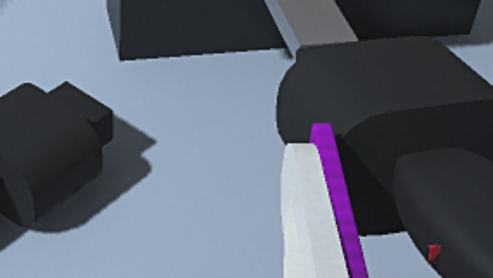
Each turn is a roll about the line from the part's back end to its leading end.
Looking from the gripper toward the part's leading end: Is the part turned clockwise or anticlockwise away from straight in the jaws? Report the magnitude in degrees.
anticlockwise, 2 deg
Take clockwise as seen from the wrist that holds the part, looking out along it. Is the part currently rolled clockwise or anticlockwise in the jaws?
anticlockwise
